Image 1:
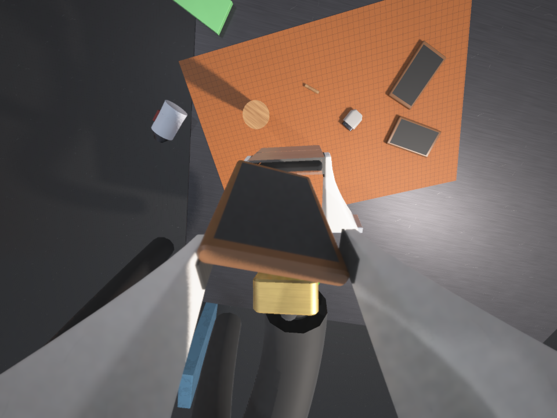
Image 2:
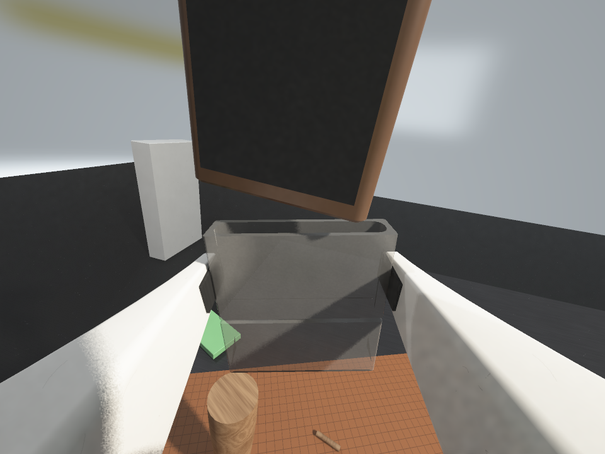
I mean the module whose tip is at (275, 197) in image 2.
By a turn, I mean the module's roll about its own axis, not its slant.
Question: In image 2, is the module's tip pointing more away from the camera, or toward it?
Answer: away
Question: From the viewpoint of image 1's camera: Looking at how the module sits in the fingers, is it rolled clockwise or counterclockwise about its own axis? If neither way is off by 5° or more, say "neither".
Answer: clockwise
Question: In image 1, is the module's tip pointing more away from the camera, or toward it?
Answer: away
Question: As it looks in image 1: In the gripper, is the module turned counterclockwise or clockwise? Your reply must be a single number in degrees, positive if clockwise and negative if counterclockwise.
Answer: 17
